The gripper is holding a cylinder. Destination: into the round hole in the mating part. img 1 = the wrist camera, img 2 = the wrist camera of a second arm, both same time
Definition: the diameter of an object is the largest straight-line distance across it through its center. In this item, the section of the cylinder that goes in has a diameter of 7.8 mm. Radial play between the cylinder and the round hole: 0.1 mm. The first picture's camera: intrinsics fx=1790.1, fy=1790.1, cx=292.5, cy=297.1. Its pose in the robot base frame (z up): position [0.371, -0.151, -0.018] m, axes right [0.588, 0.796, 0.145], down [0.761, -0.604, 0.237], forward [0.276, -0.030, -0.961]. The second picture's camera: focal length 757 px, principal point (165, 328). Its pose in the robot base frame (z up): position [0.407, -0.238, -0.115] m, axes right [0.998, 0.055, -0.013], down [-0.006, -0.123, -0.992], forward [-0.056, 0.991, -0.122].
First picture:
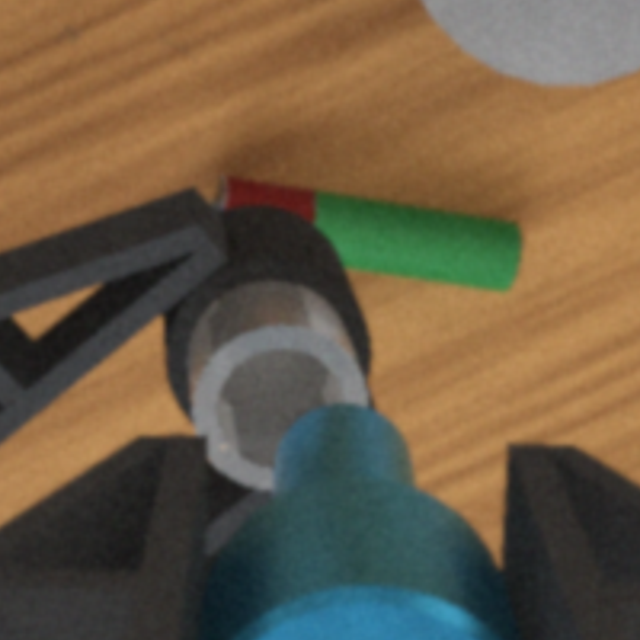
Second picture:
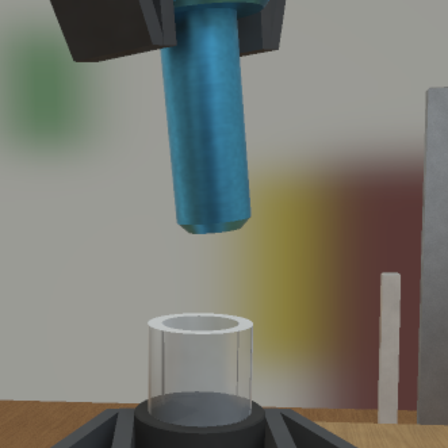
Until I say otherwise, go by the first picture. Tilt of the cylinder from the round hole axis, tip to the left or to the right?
Right
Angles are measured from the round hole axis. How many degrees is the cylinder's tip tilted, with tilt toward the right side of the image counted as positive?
4°
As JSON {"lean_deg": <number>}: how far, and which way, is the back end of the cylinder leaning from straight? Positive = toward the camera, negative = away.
{"lean_deg": 4}
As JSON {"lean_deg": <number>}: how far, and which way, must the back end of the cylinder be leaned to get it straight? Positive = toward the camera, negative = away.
{"lean_deg": -4}
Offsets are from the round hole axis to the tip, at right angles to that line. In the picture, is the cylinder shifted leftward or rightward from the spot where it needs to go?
It's shifted rightward.
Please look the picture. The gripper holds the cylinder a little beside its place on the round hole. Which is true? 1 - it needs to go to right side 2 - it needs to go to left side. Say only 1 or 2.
2
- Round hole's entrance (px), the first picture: (280, 409)
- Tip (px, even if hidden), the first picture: (342, 462)
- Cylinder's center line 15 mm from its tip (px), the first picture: (350, 565)
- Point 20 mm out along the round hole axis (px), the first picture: (312, 548)
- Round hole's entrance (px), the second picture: (200, 322)
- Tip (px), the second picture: (214, 229)
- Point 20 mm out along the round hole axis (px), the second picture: (202, 125)
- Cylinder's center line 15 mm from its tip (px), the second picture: (202, 80)
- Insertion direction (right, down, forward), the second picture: [0.00, 0.98, 0.21]
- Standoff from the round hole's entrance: 9.5 mm
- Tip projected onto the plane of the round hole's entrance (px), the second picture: (213, 318)
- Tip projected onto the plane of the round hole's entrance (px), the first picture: (325, 403)
